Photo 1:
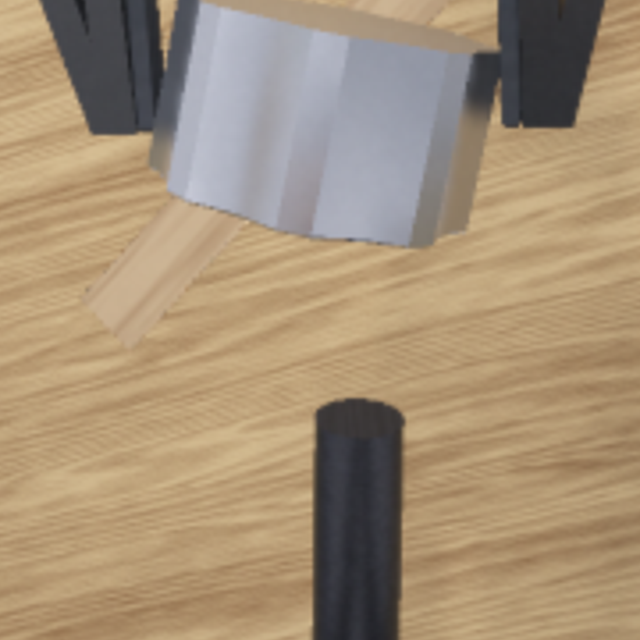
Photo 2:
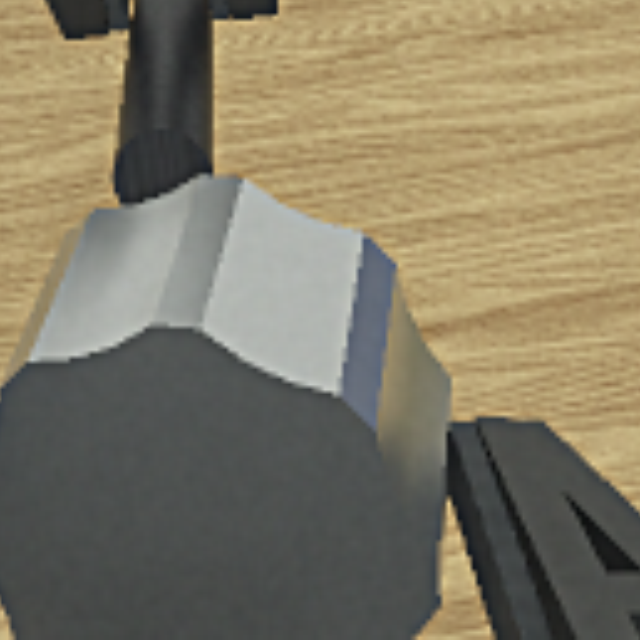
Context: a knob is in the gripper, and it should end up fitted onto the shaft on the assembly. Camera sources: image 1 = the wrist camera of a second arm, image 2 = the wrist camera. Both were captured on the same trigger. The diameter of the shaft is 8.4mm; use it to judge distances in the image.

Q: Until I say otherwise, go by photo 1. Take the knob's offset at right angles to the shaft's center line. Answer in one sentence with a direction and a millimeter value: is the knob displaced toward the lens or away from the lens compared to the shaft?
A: It is displaced 4.5 mm away from the lens.
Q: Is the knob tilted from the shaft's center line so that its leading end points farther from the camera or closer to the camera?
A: Closer
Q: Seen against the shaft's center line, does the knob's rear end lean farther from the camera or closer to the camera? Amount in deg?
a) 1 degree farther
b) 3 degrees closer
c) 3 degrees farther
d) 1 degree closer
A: c
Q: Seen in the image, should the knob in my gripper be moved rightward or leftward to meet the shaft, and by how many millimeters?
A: Rightward, 5.2 mm
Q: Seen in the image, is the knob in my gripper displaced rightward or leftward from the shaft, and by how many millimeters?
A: Leftward, 5.2 mm
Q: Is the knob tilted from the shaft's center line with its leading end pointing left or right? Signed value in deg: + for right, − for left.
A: -10
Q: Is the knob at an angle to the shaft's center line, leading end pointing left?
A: Yes
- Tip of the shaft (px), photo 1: [359, 417]
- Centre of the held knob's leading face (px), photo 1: [306, 196]
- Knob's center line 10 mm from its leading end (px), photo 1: [326, 93]
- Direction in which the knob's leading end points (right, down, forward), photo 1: [-0.19, 0.98, 0.10]
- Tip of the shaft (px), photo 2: [163, 178]
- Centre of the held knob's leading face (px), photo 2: [234, 371]
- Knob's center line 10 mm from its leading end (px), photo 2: [210, 470]
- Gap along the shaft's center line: 19.8 mm
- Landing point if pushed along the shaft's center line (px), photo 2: [231, 226]
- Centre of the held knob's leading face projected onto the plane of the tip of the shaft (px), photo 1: [304, 395]
